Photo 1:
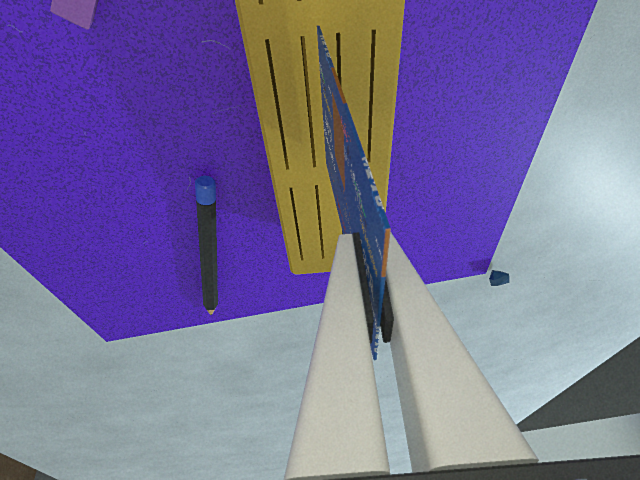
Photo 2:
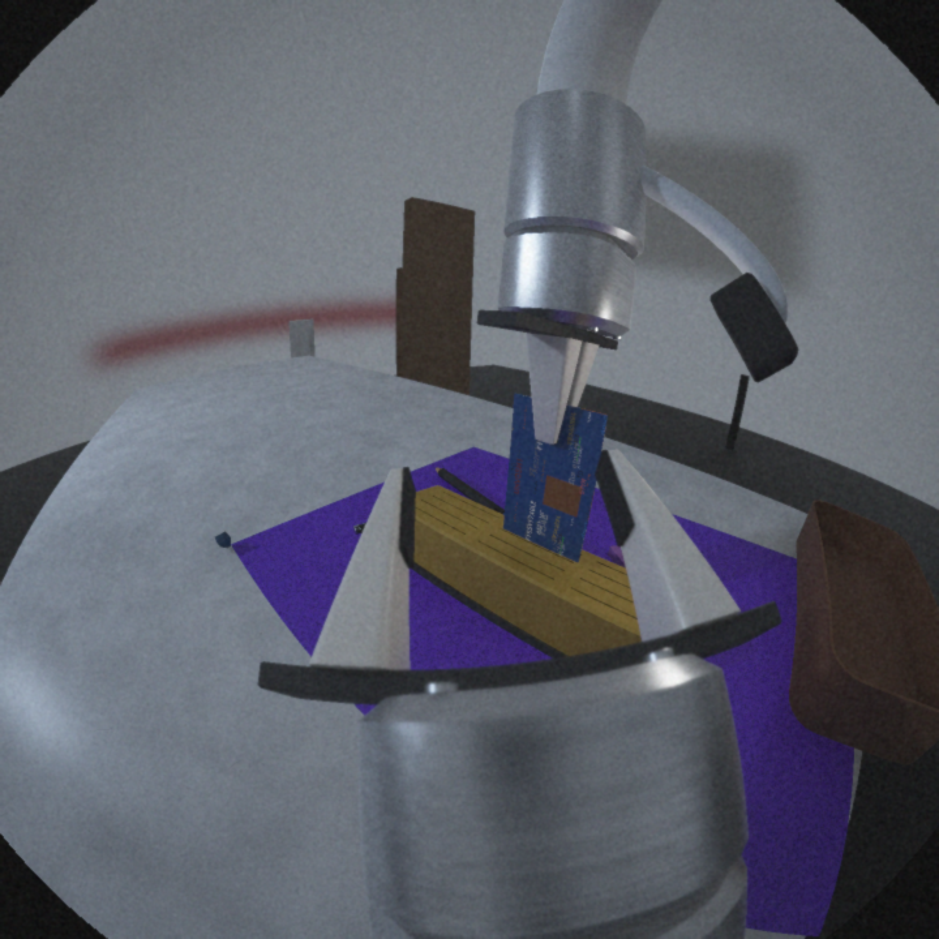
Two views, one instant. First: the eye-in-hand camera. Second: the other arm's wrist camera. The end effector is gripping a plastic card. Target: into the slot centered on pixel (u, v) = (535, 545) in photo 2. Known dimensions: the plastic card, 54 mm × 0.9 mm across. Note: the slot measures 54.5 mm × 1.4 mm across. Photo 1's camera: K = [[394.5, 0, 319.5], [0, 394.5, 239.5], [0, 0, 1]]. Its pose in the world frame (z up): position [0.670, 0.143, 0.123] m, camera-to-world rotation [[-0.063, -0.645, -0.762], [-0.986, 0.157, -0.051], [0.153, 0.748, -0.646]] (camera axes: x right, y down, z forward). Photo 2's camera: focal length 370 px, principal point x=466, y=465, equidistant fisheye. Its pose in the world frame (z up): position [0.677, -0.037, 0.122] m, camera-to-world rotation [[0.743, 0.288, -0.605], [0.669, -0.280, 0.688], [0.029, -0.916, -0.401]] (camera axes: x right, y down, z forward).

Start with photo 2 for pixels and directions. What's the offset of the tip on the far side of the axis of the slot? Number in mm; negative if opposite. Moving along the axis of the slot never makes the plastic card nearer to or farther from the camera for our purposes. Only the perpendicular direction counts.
-6.8
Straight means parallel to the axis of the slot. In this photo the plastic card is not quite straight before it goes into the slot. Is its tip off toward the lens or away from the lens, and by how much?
Away from the lens, 4.3°
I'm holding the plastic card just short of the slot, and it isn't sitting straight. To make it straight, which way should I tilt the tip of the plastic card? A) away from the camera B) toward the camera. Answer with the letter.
B
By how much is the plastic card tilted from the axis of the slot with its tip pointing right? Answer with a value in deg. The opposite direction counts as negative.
+2.2
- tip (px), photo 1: x=323, y=104
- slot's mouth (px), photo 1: x=309, y=110
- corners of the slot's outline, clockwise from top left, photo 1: x=300, y=39, x=304, y=38, x=316, y=165, x=312, y=165
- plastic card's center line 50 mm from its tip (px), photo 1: x=349, y=199
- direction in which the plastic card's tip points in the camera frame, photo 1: [-0.14, -0.75, 0.64]
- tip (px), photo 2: x=539, y=545
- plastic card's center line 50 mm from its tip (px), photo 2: x=550, y=468
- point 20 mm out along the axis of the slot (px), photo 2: x=541, y=516
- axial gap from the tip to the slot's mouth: 4.5 mm
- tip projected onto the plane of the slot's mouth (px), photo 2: x=537, y=551
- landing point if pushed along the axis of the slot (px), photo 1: x=322, y=97
